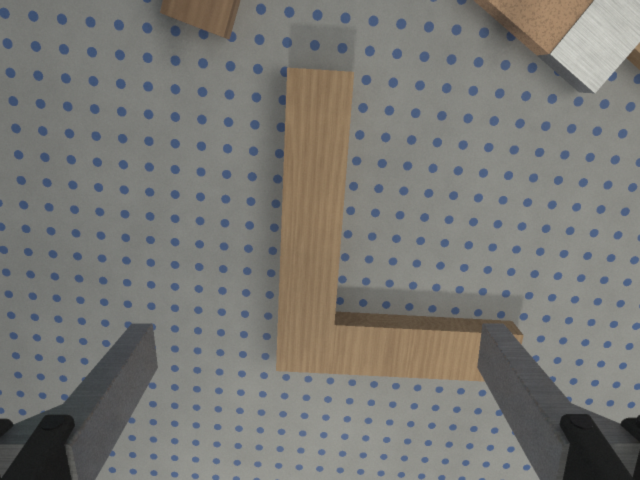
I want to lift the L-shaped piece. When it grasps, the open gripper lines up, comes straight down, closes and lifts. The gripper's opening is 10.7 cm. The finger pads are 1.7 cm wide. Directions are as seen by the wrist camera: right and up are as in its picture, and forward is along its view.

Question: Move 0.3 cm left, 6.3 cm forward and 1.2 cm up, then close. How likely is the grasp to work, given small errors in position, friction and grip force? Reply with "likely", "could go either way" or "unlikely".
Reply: unlikely

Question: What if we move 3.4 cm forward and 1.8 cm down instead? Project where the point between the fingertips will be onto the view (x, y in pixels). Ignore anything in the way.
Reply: [318, 373]

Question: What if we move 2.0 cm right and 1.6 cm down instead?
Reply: [377, 395]
